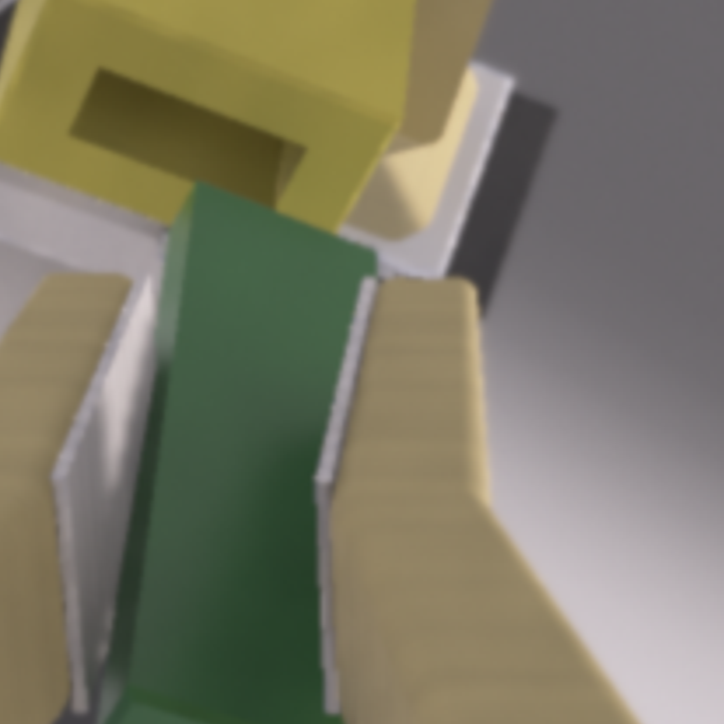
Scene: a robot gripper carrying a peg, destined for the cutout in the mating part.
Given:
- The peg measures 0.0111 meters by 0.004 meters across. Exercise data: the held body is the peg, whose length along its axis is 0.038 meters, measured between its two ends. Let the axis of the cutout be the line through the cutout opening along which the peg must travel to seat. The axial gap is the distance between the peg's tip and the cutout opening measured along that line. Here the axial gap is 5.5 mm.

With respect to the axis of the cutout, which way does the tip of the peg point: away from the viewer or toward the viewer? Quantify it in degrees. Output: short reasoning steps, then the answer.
Tip at [274, 234]
30 mm back along its center line: [236, 622]
If it were straight, that would be at [214, 637]
The difference has a component of 16.7 px toward the viewer
At about 13.36 px/mm, that's 16.7 / 13.36 = 1.2 mm
Its rear end leans asin(1.2 / 30) = 2° that way, so its tip points away from the viewer
Answer: 2° away
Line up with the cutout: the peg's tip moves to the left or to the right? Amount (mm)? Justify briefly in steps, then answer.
Tip at [274, 234], cutout at [188, 141]
Gap along the axis ≈ 5.5 mm
Pushed straight in, it lands at [284, 173]
Its miss has a component of 100.1 px to the right
Scale that way ≈ 17.6 px/mm
Offset = 100.1 / 17.6 = 5.7 mm
Answer: 5.7 mm left
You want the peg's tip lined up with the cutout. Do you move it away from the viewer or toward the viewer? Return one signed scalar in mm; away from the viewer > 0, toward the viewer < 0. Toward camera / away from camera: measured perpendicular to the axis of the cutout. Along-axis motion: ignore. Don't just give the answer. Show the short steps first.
Tip at [274, 234], cutout at [188, 141]
Gap along the axis ≈ 5.5 mm
Pushed straight in, it lands at [284, 173]
Its miss has a component of 13.9 px away from the viewer
Scale that way ≈ 13.31 px/mm
Offset = 13.9 / 13.31 = 1.0 mm
Answer: -1.0
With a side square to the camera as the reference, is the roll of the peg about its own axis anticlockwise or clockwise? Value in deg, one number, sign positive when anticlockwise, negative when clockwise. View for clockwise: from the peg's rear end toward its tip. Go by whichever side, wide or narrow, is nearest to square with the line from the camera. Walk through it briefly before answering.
Across its tip, its midline runs from [191, 202] to [356, 266]
Square to the camera, that would run from [185, 224] to [363, 244]
So it's rolled about 19° clockwise
Answer: -19
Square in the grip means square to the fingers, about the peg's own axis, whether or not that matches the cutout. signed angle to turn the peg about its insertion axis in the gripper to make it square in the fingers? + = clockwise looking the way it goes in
-28°
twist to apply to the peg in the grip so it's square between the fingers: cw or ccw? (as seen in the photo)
ccw
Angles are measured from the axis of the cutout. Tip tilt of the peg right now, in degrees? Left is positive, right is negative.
+2°
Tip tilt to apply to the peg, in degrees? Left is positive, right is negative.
-2°
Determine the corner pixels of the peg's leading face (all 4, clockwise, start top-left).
[202, 183], [367, 248], [345, 283], [181, 221]
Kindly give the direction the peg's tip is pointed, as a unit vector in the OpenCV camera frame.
[-0.05, -0.68, 0.73]
